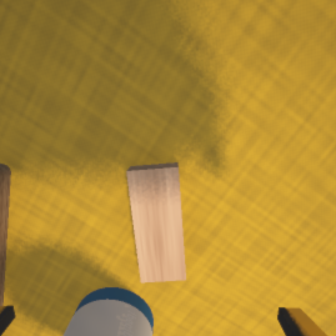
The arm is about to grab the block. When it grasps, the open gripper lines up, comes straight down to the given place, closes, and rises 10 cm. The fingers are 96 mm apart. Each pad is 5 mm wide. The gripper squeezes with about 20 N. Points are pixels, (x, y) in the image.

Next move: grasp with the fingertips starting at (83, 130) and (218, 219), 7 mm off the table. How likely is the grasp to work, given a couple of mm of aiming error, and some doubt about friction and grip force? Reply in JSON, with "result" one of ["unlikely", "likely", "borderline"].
{"result": "unlikely"}
